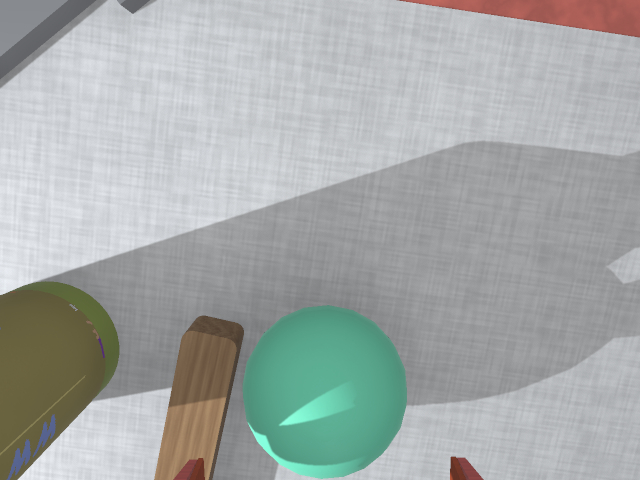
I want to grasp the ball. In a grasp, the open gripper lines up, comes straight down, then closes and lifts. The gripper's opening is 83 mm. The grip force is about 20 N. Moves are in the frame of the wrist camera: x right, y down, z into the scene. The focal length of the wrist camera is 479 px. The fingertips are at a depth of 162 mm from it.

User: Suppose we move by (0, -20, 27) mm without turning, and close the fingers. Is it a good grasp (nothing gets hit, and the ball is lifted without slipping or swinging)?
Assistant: Yes

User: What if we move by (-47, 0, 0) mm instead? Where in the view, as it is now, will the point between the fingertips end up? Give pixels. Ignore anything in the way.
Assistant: (189, 473)
